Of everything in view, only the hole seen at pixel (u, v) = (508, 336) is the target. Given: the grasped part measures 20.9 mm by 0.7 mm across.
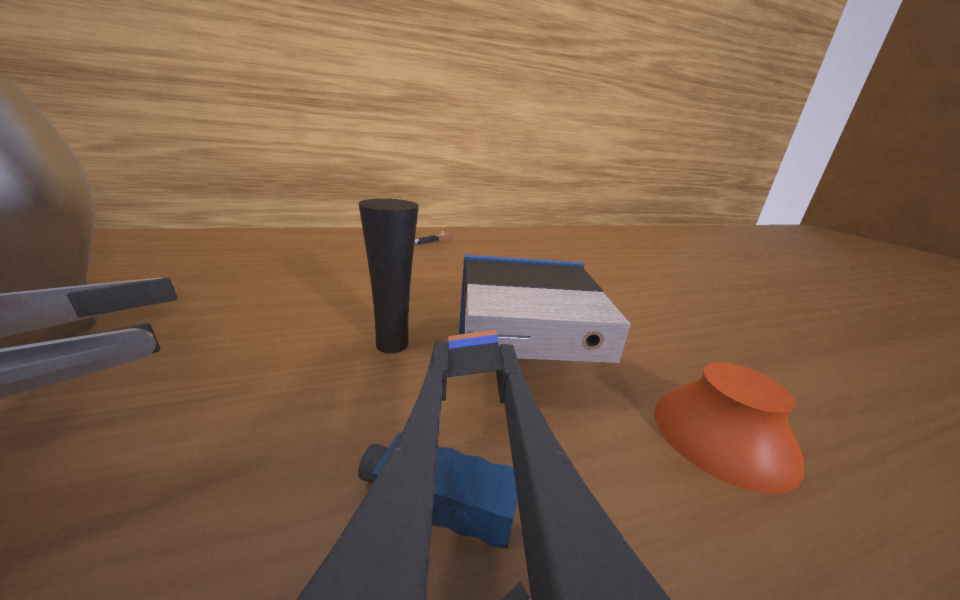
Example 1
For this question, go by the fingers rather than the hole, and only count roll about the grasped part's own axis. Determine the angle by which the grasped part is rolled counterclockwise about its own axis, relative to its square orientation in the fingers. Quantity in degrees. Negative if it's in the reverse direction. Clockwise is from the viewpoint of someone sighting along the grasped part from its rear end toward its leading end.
12
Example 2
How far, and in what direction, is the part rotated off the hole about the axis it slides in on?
12 degrees counterclockwise
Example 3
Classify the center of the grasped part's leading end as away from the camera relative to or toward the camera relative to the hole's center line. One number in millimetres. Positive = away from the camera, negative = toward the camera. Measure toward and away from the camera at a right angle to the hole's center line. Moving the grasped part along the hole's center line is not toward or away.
-10.6
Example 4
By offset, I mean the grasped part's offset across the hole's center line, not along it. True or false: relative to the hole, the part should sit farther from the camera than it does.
True
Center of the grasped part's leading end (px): (472, 333)
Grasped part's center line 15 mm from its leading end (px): (473, 352)
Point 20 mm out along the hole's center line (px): (513, 361)
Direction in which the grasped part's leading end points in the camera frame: [-0.04, -0.41, 0.91]
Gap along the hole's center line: 10.6 mm
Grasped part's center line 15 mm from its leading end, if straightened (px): (473, 353)
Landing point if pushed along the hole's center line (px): (471, 321)
